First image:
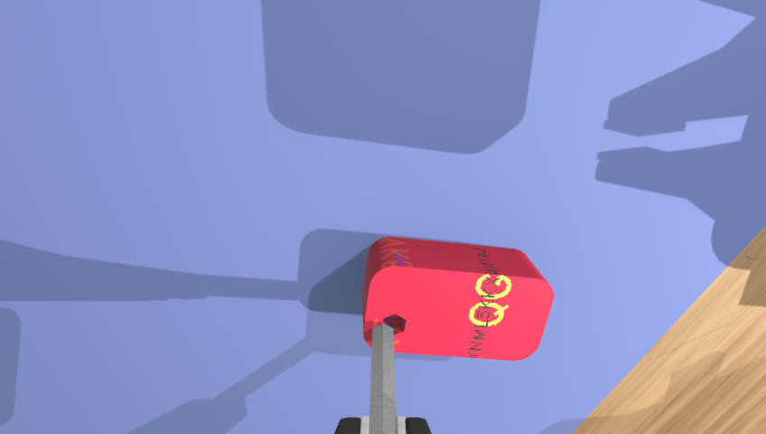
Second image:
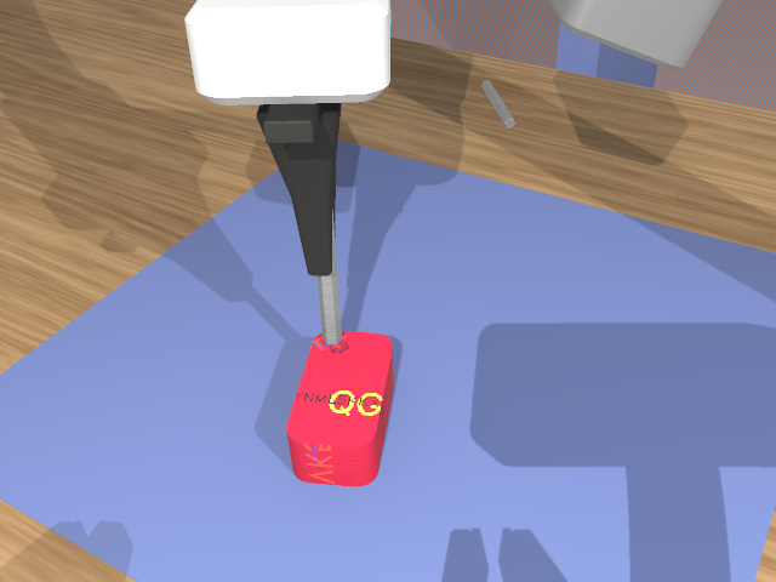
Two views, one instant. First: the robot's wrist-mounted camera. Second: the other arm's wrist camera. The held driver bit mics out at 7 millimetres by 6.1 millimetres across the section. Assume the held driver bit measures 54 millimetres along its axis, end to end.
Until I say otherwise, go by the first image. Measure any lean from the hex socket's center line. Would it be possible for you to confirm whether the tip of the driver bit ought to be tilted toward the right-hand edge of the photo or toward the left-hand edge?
It ought to be tilted toward the left-hand edge.
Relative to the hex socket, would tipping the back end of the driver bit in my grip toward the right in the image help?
Yes
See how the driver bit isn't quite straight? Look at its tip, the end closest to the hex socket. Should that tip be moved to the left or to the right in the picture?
Left
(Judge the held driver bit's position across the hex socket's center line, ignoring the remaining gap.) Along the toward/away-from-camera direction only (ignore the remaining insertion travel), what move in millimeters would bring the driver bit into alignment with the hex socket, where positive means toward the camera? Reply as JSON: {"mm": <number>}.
{"mm": 1.9}
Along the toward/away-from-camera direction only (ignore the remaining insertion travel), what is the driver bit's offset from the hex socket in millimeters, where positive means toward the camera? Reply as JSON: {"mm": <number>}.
{"mm": -1.9}
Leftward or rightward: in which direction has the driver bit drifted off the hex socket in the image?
Leftward
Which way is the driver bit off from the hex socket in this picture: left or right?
left
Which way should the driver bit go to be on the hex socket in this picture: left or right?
right
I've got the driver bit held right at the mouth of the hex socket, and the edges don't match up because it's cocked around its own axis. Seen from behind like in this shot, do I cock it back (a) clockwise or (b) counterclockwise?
a
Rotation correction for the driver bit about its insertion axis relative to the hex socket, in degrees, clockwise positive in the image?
+8
